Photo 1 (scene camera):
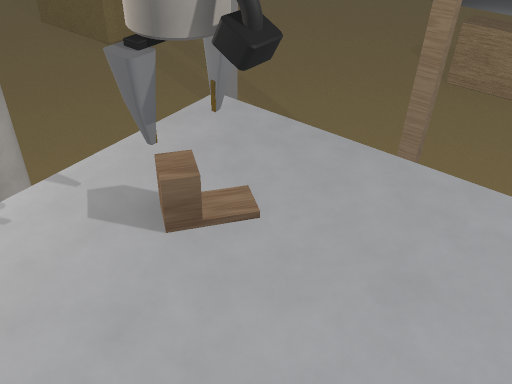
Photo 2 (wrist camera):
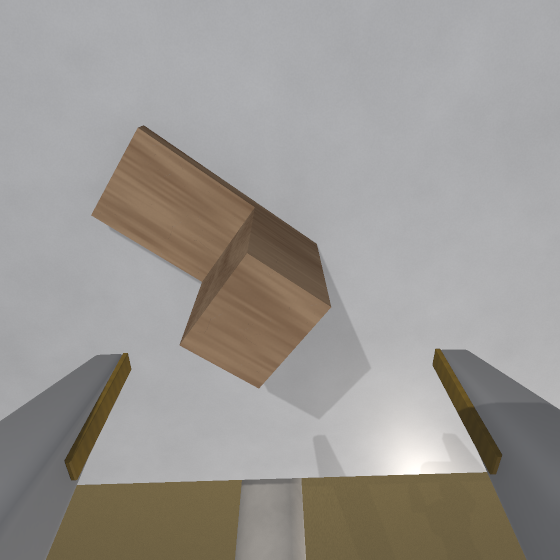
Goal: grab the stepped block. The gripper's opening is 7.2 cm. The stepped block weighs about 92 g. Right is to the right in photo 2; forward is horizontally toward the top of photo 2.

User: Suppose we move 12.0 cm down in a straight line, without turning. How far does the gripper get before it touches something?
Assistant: About 11.4 cm
